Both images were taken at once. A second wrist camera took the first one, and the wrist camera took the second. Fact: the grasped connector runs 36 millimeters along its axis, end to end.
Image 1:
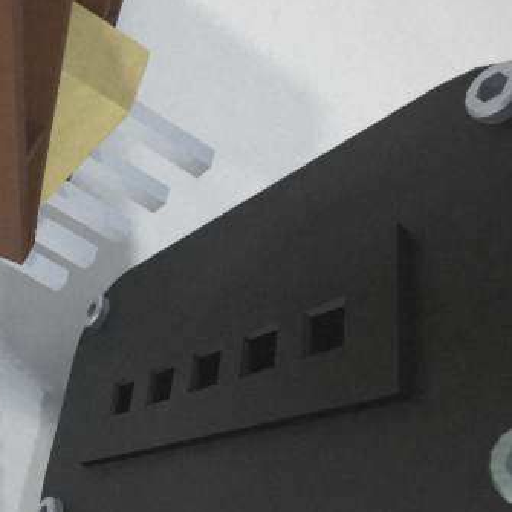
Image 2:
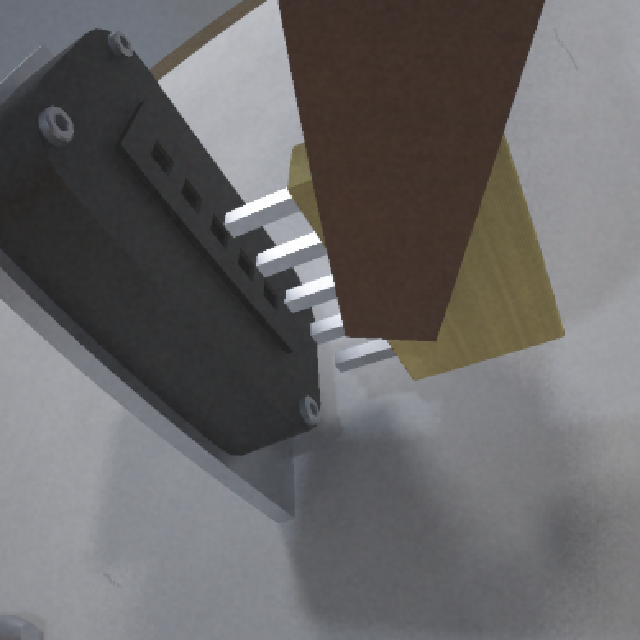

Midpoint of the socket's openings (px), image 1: (204, 368)
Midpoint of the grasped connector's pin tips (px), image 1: (124, 231)
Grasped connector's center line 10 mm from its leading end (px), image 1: (54, 190)
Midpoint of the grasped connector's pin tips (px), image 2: (289, 301)
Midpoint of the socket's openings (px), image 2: (220, 231)
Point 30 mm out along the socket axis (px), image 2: (386, 150)
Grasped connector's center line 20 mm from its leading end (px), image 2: (418, 257)
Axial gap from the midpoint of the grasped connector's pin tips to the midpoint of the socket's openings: 9.2 mm
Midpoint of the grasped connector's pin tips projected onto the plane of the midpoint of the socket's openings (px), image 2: (237, 325)
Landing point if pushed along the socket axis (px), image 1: (185, 263)
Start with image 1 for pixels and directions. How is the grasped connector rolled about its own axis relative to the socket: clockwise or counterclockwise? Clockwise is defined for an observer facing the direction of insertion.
Counterclockwise
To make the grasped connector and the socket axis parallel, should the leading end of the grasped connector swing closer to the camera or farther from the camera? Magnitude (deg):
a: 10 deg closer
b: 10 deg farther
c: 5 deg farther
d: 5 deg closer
c
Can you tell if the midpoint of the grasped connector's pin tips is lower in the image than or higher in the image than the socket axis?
Higher
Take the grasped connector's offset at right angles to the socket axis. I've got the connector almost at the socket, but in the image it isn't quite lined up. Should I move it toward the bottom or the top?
bottom
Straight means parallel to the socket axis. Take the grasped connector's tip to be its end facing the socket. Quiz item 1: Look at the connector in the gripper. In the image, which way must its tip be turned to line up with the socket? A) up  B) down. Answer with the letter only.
A
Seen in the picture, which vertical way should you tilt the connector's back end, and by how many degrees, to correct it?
Down, 3°
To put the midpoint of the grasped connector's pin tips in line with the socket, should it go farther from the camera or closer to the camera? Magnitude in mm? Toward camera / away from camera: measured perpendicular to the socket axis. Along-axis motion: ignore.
14.4 mm closer
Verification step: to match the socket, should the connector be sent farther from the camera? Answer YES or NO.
NO
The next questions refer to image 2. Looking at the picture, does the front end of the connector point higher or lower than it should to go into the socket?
higher
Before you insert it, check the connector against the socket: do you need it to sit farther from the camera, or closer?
Farther
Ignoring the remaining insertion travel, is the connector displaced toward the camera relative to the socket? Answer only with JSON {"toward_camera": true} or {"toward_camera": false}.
{"toward_camera": true}
